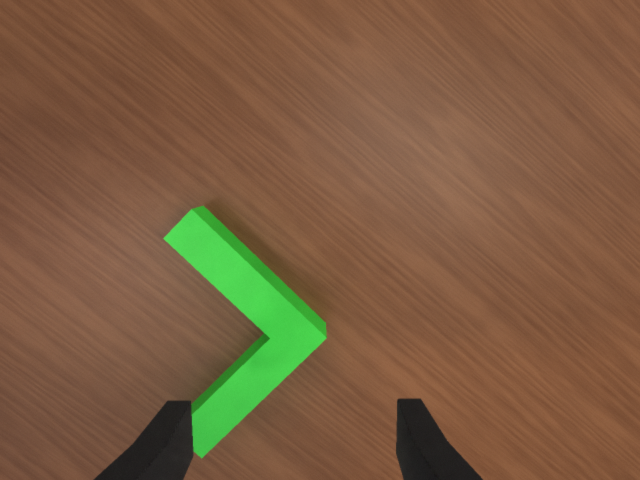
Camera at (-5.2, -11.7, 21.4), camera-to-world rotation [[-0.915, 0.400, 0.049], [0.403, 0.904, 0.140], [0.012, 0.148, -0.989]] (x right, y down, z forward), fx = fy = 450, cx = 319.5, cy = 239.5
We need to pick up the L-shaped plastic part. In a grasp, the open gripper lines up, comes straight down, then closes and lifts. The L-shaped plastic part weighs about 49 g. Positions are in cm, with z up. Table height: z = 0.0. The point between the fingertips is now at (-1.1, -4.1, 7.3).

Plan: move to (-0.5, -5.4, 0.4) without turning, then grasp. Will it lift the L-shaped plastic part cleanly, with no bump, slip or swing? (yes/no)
yes

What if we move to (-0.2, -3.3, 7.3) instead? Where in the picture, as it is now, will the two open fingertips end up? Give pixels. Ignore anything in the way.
(177, 462) and (379, 460)
